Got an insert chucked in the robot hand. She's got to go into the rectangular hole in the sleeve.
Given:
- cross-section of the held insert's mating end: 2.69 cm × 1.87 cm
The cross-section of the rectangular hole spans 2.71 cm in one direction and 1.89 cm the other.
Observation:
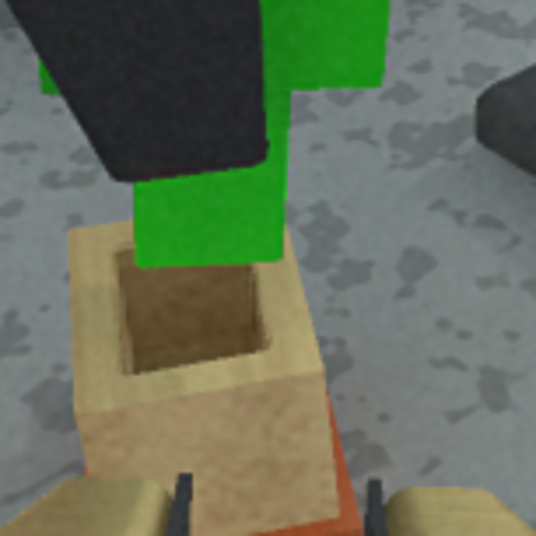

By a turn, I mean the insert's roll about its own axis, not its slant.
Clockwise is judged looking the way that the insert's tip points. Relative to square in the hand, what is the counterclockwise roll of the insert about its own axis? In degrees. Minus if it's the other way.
5.4
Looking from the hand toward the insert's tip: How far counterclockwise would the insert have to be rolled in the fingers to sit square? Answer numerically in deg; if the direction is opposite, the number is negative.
-5.4
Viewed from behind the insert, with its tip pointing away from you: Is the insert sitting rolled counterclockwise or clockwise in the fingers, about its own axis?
counterclockwise
